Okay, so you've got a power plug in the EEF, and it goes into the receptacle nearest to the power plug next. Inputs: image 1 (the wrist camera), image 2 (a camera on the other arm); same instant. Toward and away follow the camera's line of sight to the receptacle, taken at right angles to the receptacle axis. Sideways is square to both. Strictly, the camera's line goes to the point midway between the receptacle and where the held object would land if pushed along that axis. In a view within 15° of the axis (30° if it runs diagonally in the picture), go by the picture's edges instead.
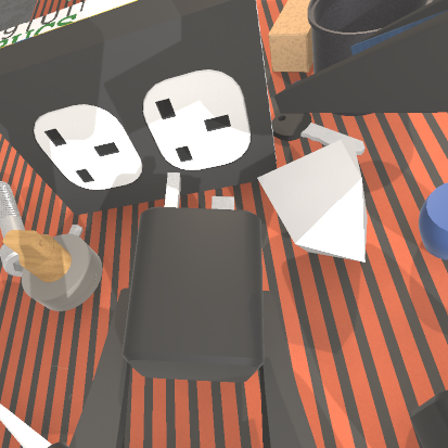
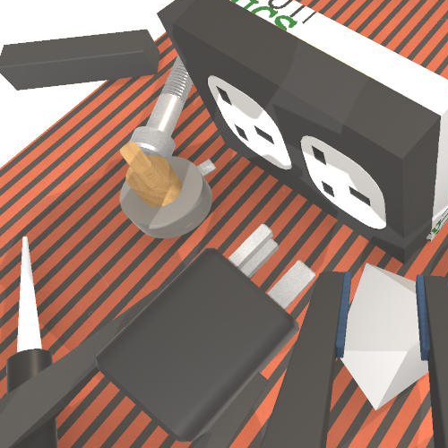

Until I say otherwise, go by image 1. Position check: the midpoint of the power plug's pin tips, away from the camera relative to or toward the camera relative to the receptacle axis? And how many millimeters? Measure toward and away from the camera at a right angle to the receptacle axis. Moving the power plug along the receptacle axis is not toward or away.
Away, 6.4 mm

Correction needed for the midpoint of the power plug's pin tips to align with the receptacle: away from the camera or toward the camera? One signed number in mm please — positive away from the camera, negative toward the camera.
-6.4

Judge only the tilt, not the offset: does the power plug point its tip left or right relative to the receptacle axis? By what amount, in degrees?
Right, 1.9°

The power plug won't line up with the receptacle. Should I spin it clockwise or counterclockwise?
Spin it 16.1° counterclockwise.

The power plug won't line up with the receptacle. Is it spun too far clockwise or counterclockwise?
It's spun 16.1° too far clockwise.

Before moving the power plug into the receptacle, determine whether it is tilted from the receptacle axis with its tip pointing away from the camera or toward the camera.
Toward

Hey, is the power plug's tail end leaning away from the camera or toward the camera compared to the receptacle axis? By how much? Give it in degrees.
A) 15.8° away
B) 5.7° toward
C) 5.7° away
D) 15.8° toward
C
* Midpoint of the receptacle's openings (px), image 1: (198, 127)
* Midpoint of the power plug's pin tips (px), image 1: (202, 198)
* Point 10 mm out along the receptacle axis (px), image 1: (198, 145)
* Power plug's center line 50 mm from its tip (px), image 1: (195, 331)
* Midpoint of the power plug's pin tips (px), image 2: (292, 253)
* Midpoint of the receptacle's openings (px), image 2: (343, 185)
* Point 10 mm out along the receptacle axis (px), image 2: (325, 205)
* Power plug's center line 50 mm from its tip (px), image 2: (184, 366)
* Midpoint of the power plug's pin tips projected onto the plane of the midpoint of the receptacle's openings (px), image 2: (345, 195)
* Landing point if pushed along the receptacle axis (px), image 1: (203, 141)

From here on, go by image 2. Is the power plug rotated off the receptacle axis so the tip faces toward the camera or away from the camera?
Toward

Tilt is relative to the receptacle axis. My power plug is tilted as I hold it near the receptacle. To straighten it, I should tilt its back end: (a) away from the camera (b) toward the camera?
b
